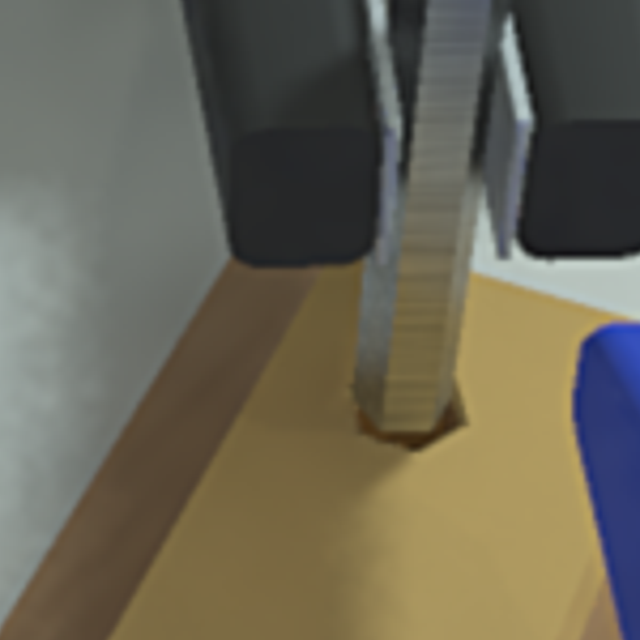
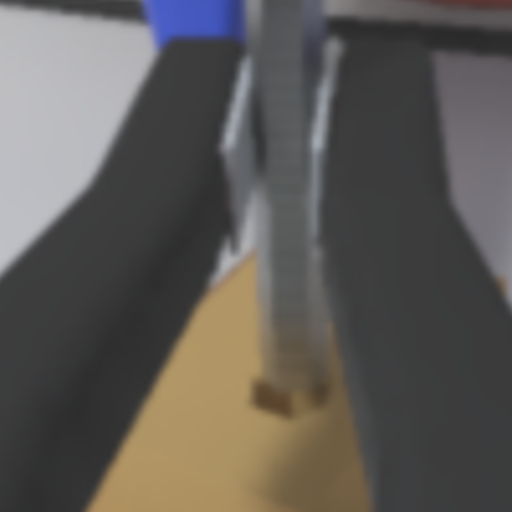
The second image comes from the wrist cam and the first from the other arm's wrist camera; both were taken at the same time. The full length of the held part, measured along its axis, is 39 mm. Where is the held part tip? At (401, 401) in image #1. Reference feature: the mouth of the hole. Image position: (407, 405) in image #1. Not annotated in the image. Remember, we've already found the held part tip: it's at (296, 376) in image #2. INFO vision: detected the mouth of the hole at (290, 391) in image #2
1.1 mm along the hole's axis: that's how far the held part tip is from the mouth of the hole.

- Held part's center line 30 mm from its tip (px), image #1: (446, 29)
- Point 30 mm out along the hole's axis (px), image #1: (448, 23)
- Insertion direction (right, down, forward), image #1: [0.02, 0.68, 0.73]
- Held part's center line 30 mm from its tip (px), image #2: (286, 66)
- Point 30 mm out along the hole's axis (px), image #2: (279, 90)
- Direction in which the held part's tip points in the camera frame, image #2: [-0.02, 0.89, 0.45]
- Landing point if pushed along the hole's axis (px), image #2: (296, 387)
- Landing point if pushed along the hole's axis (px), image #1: (400, 413)
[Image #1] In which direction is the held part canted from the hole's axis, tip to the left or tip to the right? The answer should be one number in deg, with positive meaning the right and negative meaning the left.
-1
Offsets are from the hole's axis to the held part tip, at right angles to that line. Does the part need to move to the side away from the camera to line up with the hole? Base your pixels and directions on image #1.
Yes
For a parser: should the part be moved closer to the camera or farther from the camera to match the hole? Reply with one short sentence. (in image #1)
It should be moved farther from the camera.
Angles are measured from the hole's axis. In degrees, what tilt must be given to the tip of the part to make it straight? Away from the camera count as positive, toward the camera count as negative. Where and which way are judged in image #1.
-2°
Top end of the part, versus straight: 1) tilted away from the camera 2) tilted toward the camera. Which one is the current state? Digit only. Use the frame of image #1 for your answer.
2
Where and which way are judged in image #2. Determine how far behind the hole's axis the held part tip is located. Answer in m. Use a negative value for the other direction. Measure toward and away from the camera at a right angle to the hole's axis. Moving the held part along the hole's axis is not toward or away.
0.001
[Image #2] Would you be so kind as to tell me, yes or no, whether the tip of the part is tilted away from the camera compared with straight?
No
